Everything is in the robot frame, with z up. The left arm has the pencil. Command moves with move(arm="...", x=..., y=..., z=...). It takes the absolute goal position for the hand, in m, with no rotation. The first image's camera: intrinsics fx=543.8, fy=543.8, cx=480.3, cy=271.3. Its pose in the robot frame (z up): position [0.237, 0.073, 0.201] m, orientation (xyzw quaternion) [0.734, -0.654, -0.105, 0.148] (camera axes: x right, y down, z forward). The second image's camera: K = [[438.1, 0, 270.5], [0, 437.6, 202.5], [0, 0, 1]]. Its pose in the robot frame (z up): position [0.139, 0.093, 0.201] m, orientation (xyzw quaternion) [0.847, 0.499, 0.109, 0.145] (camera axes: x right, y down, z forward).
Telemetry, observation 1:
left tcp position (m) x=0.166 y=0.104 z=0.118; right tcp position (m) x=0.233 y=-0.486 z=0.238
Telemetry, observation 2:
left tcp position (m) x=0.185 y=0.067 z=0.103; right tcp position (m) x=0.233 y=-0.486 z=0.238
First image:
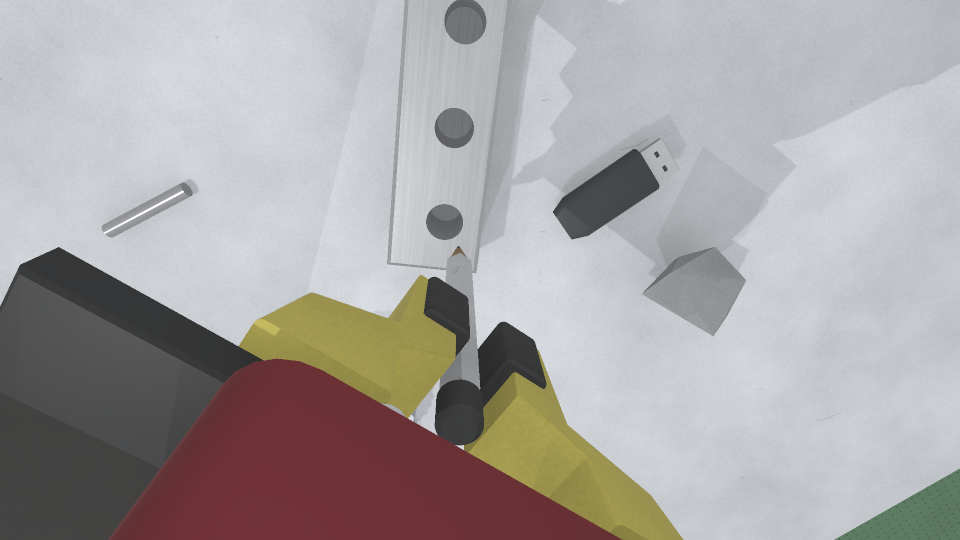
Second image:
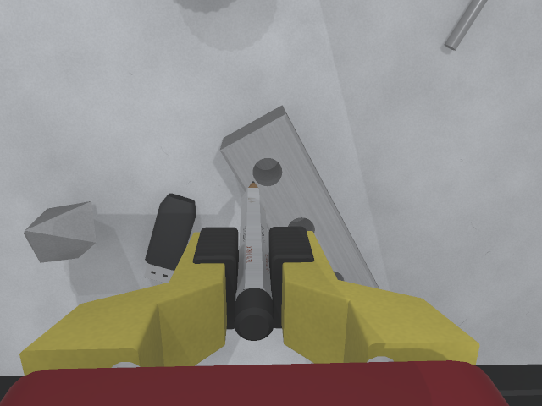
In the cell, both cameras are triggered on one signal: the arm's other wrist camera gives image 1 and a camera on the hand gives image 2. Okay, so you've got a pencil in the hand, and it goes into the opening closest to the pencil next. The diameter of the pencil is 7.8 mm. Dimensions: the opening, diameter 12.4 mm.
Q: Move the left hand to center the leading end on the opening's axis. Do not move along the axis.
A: move(arm="left", x=0.188, y=0.072, z=0.103)
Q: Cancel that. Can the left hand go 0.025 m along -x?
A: move(arm="left", x=0.160, y=0.067, z=0.103)
